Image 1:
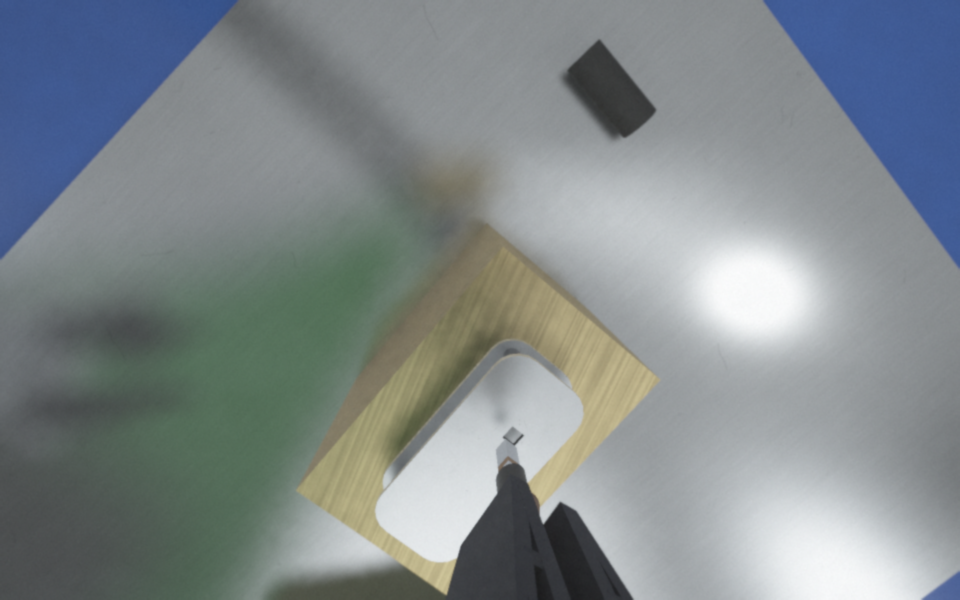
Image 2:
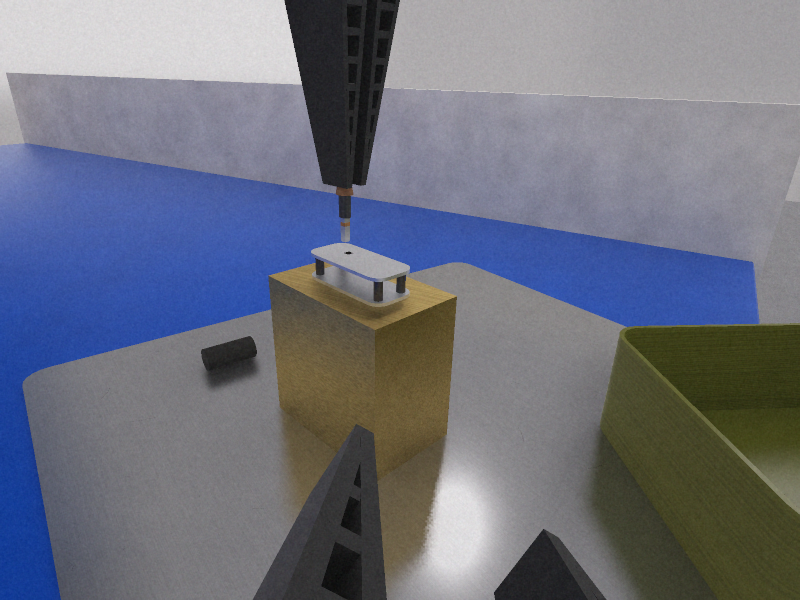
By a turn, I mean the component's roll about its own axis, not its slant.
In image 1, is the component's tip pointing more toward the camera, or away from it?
away
